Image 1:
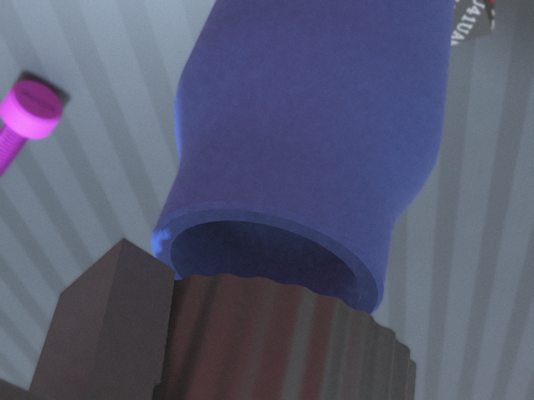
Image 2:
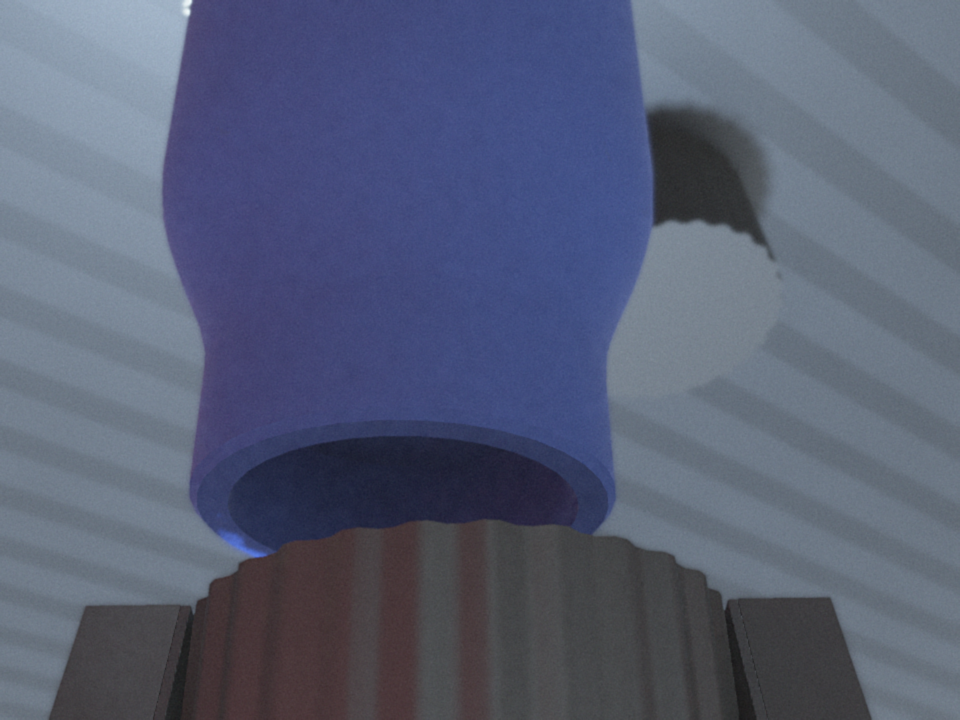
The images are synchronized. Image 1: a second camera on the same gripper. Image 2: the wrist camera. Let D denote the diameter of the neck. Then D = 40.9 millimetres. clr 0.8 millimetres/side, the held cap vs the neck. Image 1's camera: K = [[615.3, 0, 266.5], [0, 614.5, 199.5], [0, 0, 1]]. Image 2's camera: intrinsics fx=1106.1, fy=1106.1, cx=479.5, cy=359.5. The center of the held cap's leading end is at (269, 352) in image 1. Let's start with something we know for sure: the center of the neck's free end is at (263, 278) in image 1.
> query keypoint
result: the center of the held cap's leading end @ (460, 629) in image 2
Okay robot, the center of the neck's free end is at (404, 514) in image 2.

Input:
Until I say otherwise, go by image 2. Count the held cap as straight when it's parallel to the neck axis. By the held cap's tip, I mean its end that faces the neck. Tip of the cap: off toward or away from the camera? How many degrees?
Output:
Away, 2.2°
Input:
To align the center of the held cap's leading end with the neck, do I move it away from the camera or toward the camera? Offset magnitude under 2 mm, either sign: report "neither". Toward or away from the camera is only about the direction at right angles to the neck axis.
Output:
neither
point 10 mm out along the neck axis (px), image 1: (248, 331)
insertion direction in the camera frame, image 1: [0.23, -0.78, 0.58]
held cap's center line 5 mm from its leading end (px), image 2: (461, 683)
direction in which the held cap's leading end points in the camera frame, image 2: [-0.02, -0.84, 0.54]
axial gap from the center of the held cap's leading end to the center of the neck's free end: 11.2 mm
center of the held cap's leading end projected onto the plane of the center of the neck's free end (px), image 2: (459, 514)
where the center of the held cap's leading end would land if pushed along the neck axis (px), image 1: (283, 293)
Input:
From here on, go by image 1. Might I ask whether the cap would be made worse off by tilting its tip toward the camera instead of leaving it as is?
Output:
No
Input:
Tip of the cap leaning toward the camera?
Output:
No
